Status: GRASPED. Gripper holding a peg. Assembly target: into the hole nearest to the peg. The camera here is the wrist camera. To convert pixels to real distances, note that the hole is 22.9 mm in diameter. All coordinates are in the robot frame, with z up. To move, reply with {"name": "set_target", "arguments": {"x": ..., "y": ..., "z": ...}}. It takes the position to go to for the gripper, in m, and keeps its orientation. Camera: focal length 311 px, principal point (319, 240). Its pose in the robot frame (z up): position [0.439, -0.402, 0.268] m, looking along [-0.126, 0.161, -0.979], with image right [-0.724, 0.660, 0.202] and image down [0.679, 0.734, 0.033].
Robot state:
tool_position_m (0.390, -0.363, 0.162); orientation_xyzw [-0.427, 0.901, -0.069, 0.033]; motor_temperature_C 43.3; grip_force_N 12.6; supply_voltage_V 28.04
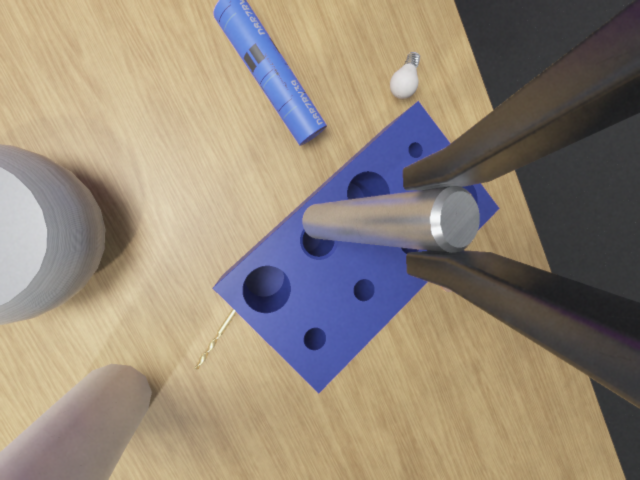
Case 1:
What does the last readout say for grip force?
12.6 N
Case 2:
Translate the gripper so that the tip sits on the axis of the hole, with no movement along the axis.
{"name": "set_target", "arguments": {"x": 0.396, "y": -0.351, "z": 0.162}}
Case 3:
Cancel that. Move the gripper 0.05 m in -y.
{"name": "set_target", "arguments": {"x": 0.390, "y": -0.413, "z": 0.162}}
